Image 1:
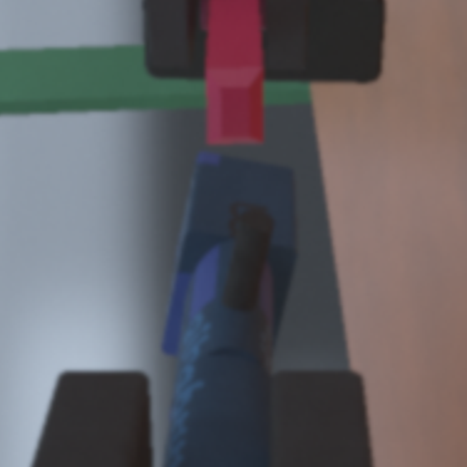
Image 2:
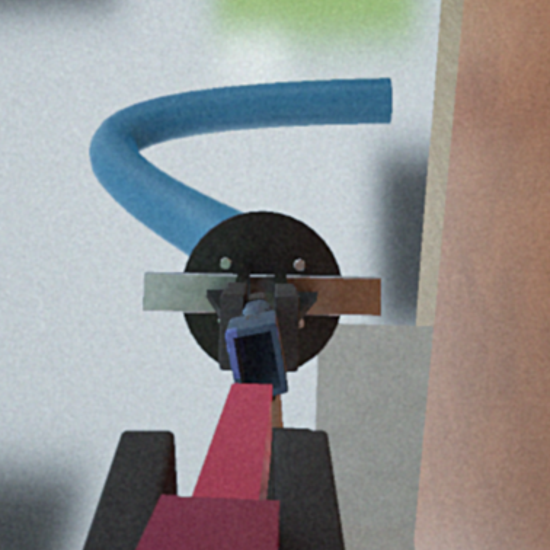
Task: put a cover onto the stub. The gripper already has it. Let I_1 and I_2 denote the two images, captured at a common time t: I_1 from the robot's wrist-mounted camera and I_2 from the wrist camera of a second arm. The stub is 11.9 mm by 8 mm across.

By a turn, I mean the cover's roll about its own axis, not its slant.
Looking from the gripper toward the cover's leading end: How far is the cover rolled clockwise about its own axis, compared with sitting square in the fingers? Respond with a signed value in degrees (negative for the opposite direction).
12
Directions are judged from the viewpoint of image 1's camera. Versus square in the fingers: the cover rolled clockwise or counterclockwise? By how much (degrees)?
12° clockwise
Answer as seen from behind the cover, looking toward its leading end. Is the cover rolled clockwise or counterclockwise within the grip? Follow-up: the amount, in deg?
12° clockwise
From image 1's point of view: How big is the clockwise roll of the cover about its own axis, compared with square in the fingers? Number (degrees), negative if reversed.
12
